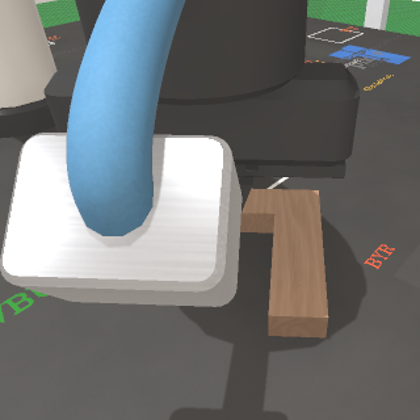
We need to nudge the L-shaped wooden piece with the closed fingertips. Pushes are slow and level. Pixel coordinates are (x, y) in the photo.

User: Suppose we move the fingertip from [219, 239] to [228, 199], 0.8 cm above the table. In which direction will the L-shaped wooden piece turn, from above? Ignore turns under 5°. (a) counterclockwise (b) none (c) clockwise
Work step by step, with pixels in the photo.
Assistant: In the photo, it goes mostly up.
The center of mass is at [272, 236].
The push's line passes left of the center of mass.
Pushing up, left of the center of mass, turns it clockwise.
Answer: c
